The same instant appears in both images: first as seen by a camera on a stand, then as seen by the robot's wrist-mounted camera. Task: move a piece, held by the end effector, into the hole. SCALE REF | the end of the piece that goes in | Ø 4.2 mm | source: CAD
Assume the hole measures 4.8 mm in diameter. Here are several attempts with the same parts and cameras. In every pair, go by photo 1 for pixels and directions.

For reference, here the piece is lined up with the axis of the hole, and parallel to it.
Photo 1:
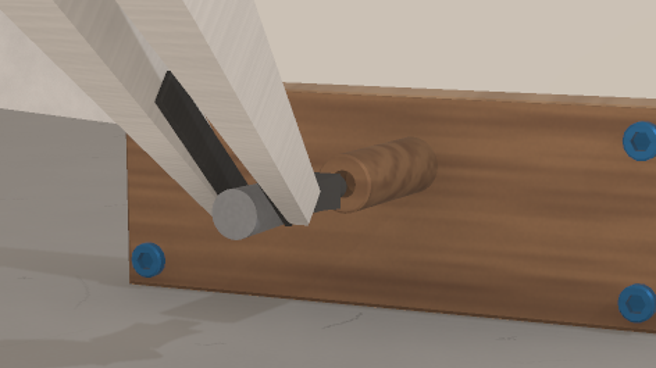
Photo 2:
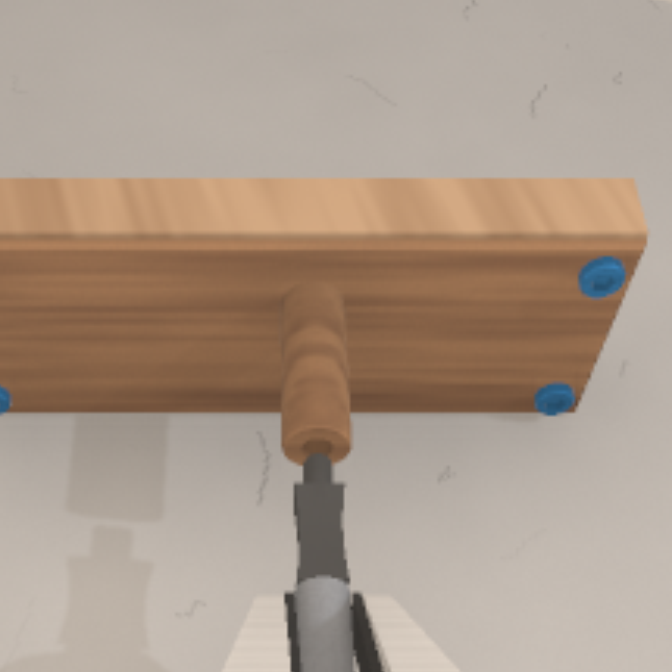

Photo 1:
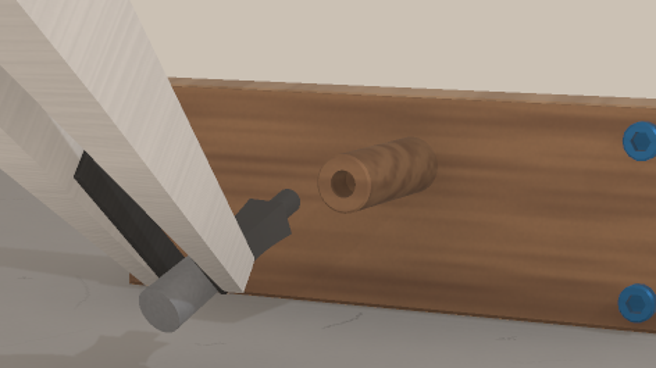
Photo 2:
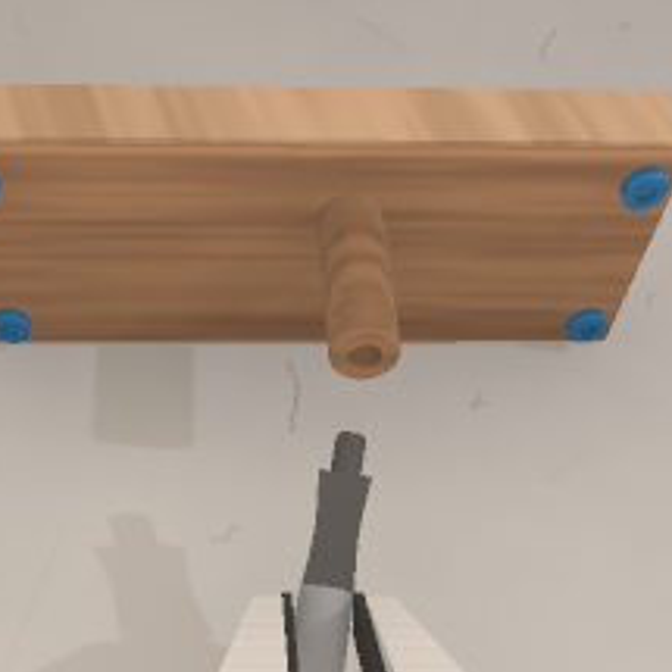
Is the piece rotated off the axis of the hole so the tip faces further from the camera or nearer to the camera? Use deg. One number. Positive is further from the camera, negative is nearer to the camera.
-18
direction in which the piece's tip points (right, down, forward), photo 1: [0.57, -0.54, 0.62]

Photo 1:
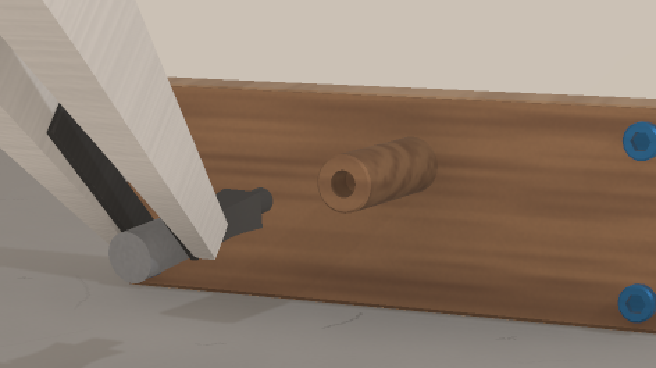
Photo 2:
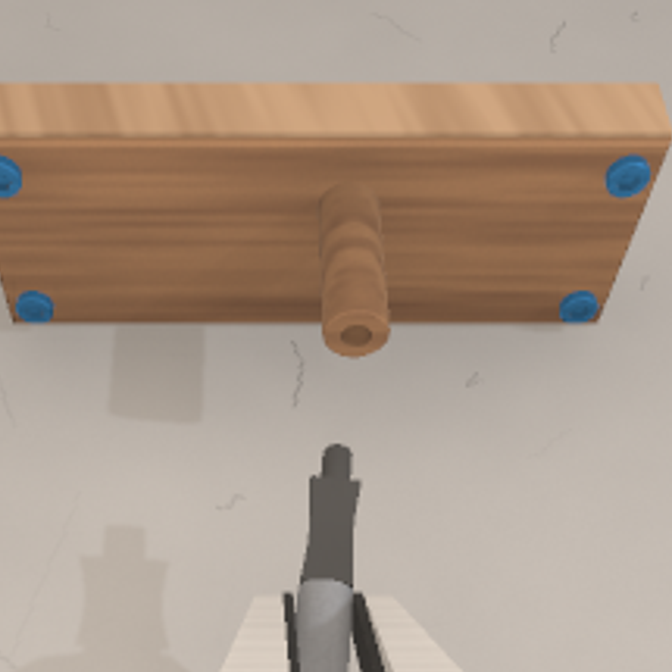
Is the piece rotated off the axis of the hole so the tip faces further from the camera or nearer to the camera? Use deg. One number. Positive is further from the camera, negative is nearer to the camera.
-8
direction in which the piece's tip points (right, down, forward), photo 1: [0.54, -0.31, 0.78]

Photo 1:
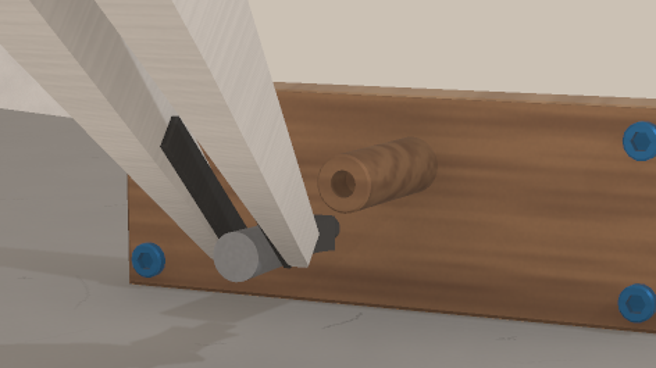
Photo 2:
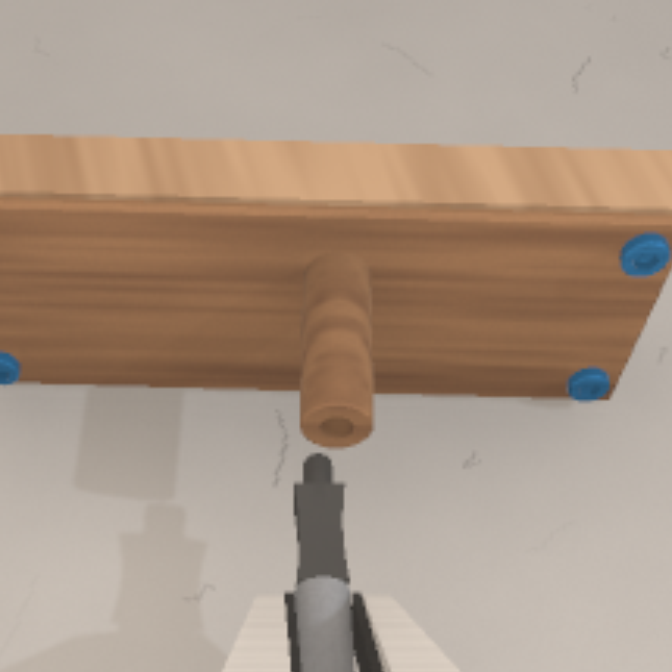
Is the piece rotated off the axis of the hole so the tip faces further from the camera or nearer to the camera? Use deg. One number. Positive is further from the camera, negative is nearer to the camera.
2
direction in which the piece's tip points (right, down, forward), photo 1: [0.42, -0.20, 0.89]

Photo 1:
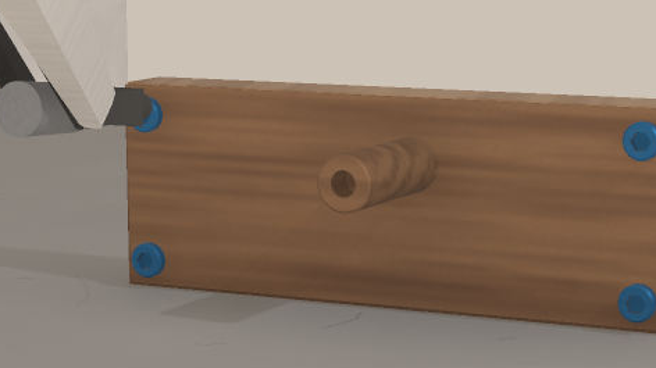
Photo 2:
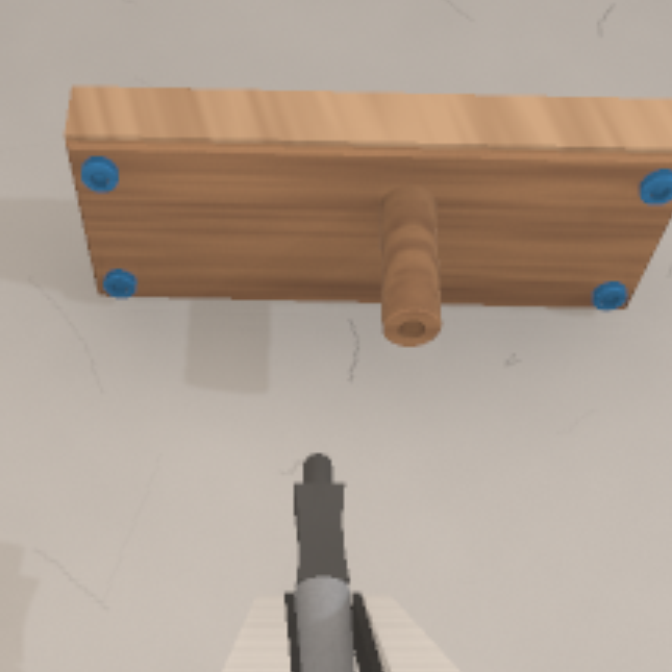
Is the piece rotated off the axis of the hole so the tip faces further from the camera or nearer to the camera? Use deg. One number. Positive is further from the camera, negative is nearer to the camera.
3
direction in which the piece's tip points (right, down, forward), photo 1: [0.42, -0.13, 0.90]
